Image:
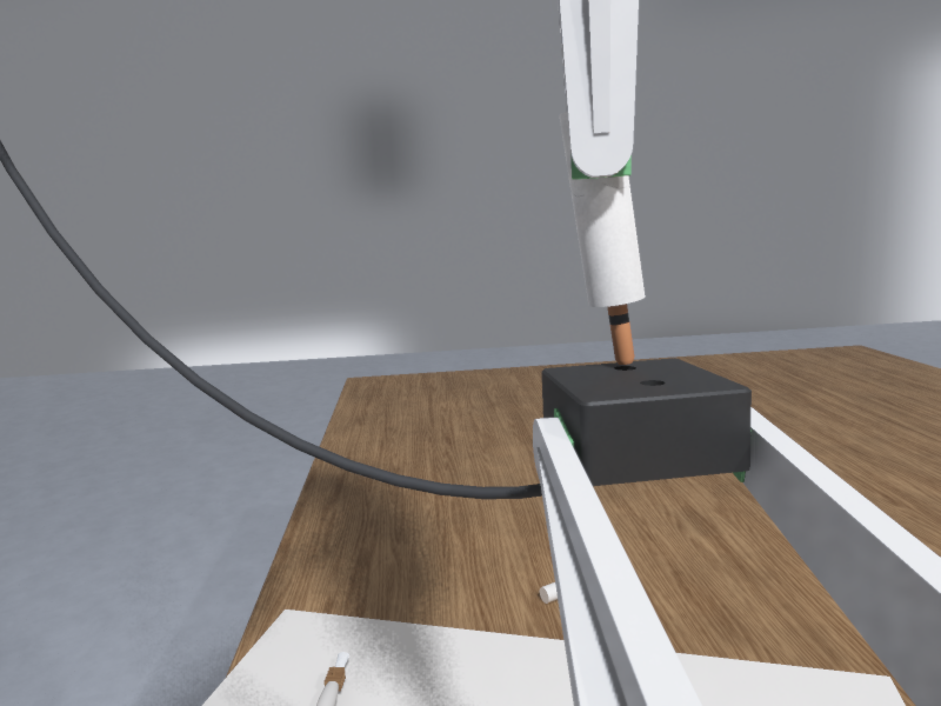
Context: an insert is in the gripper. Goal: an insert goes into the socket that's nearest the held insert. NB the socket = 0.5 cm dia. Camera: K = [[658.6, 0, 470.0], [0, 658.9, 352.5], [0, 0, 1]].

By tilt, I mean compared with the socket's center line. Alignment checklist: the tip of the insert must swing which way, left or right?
left
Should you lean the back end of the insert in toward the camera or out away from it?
away
